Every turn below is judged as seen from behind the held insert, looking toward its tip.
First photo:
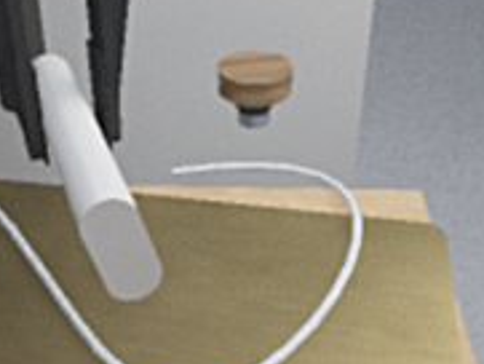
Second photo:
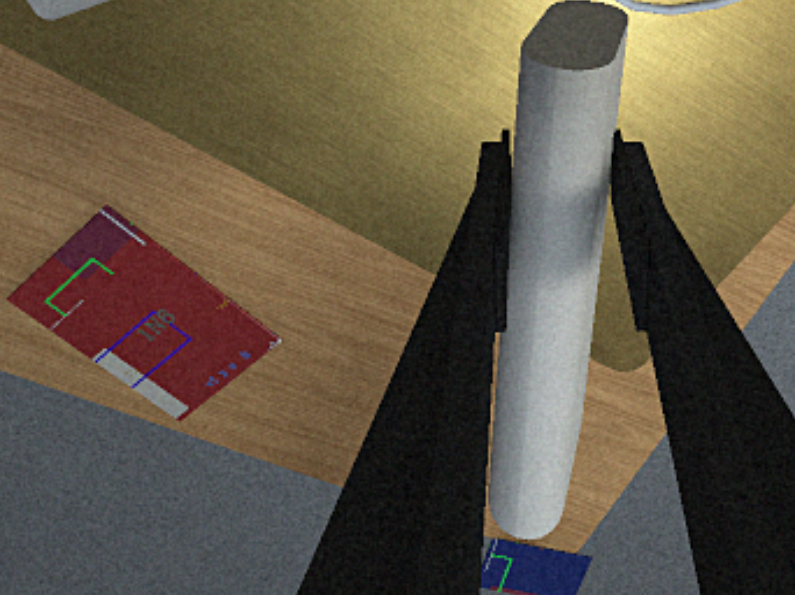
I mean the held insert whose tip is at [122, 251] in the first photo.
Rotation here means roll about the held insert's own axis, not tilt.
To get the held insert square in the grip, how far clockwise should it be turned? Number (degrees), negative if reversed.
-15.3
